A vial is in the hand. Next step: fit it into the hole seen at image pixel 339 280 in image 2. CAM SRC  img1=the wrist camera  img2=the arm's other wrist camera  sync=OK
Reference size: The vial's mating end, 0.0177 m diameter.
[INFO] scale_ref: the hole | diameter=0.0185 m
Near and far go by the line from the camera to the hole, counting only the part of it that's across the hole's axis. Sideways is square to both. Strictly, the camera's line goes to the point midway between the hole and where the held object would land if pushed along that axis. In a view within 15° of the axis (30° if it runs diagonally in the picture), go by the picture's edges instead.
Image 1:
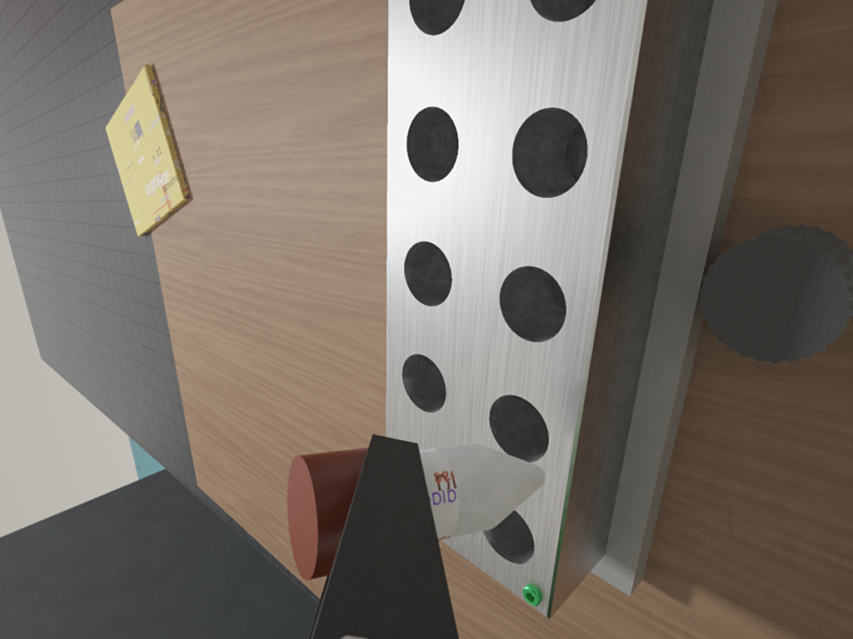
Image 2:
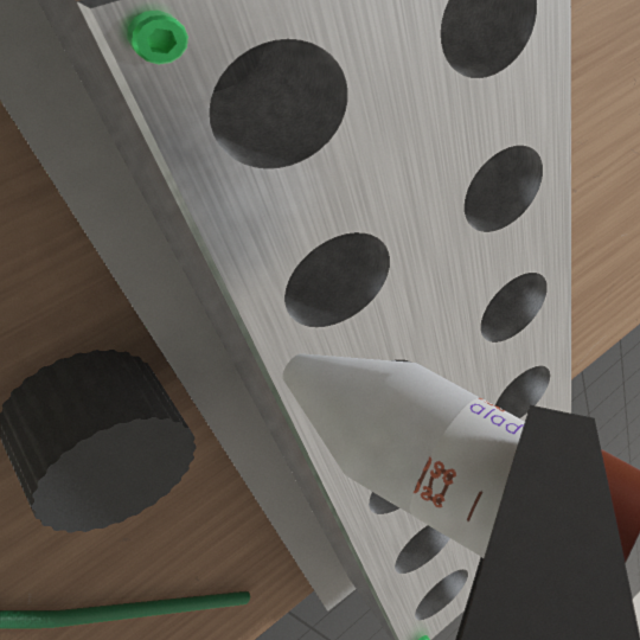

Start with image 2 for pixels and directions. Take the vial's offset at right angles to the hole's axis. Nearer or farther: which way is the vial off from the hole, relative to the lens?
Nearer
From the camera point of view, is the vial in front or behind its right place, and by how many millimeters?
In front, 4.0 mm
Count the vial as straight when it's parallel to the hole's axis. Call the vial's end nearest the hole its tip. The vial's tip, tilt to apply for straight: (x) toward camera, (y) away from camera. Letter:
y
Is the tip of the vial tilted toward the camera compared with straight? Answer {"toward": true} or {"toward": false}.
{"toward": true}
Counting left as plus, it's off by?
13.3 mm
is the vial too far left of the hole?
yes
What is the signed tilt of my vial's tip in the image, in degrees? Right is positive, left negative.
-18°
